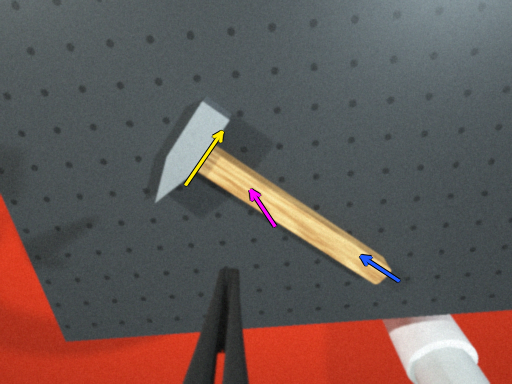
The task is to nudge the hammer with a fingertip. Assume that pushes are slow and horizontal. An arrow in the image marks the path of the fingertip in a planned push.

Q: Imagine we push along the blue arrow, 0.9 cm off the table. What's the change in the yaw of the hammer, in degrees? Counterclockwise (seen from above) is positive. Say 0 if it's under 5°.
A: 0
